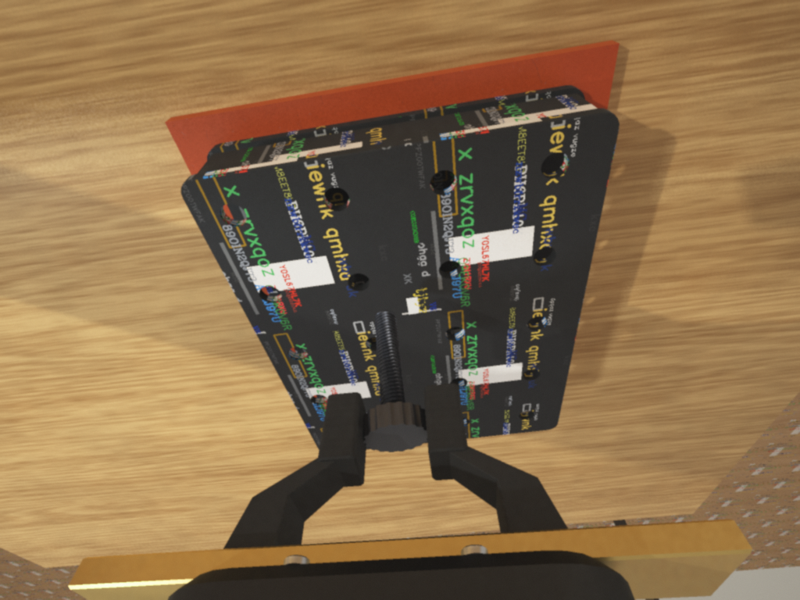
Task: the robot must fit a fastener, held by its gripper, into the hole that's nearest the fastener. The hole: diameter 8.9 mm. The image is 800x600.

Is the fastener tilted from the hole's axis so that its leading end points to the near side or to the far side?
Near side

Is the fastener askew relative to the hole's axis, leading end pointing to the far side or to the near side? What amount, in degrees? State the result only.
6° to the near side

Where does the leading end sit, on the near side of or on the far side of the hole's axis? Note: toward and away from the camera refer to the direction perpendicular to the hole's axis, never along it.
Far side

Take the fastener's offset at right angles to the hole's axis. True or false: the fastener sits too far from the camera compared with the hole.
True

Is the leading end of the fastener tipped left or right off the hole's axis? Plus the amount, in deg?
3° left

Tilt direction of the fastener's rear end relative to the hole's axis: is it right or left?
Right

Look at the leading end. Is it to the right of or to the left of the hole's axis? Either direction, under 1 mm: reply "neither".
Right
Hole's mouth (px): (358, 282)
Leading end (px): (385, 316)
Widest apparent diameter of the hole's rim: 22 px
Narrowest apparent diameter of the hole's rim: 17 px
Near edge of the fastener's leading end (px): (385, 310)
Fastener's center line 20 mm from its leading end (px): (389, 363)
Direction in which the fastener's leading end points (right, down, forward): [-0.09, -0.73, 0.67]
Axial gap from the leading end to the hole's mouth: 18 mm
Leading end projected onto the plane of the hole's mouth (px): (384, 285)
